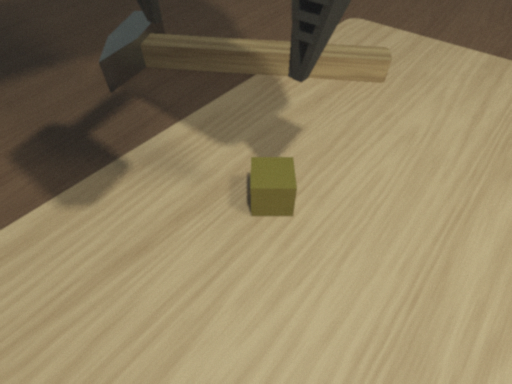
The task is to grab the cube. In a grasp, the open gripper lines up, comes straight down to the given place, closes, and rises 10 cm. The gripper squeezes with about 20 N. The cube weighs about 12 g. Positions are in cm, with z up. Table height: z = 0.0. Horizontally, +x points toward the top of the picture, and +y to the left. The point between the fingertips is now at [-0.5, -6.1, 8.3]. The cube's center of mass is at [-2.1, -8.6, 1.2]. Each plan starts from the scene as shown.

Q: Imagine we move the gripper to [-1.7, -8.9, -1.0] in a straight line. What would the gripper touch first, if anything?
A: The table

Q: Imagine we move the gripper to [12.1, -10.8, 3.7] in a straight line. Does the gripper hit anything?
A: No
